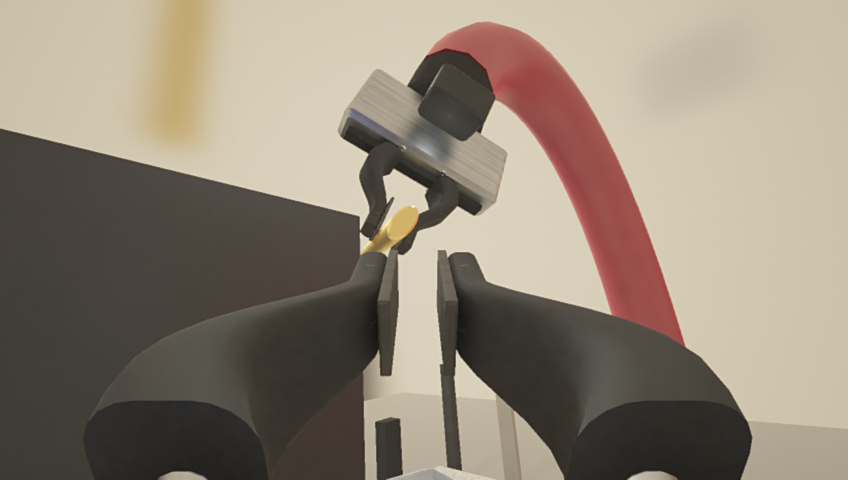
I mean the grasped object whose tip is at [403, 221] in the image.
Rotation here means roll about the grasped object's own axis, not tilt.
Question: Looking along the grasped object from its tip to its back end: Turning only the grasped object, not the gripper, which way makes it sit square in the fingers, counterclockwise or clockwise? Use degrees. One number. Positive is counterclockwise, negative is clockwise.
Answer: +14
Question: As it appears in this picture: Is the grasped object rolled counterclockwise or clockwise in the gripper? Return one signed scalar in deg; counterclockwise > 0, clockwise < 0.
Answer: -14
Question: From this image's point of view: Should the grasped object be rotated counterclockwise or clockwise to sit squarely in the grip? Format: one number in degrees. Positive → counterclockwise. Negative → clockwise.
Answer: +14
